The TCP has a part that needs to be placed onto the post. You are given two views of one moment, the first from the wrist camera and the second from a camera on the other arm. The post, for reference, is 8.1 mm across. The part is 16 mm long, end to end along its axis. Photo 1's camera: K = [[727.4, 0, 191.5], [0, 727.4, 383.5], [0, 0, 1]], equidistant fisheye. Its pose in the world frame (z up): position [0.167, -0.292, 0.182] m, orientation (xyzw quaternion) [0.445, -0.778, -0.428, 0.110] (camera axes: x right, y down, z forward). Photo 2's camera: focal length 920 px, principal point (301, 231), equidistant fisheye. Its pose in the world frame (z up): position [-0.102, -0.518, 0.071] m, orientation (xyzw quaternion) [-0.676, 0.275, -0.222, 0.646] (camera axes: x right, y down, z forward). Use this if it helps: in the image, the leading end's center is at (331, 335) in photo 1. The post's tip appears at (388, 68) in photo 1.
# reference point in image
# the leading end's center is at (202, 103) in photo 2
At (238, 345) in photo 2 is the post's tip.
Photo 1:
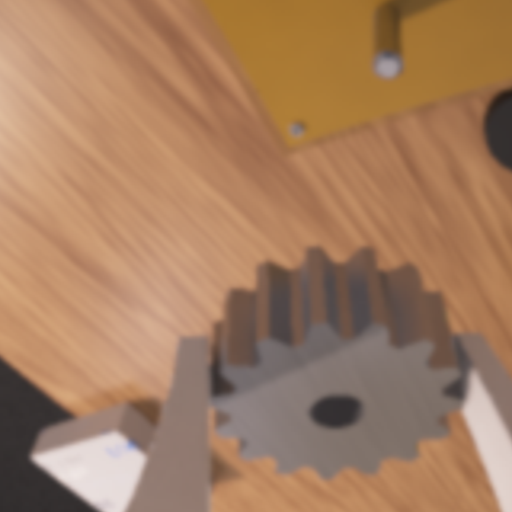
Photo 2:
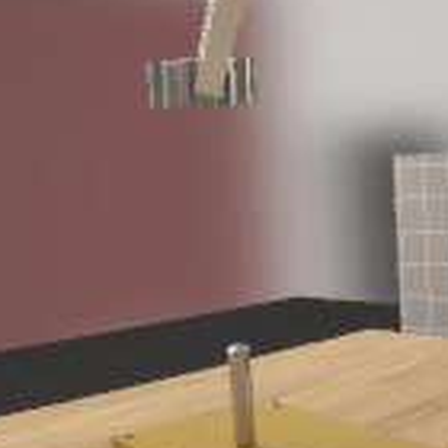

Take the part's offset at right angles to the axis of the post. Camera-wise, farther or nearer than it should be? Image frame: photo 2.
Farther
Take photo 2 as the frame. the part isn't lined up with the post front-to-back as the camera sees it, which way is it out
back, away from the camera
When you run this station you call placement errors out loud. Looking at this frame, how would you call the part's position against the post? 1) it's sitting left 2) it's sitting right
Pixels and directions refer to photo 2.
1
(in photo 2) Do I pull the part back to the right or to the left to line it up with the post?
right
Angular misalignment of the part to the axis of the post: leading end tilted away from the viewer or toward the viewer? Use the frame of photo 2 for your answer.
away
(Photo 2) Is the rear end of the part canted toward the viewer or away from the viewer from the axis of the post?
toward
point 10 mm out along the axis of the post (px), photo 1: (388, 85)
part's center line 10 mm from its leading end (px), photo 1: (335, 381)
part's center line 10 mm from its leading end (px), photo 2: (200, 76)
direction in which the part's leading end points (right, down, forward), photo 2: [0.04, 0.98, 0.21]
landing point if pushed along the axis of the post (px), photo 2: (216, 343)
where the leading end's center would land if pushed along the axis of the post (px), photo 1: (354, 89)
